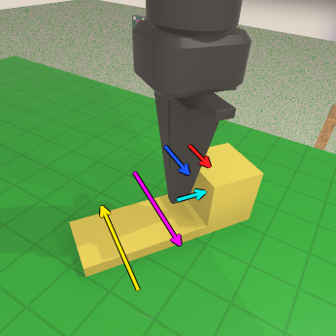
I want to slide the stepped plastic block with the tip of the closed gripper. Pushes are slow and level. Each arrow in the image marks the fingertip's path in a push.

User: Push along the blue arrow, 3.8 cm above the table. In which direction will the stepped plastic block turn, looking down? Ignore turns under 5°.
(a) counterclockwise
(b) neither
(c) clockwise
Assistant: b
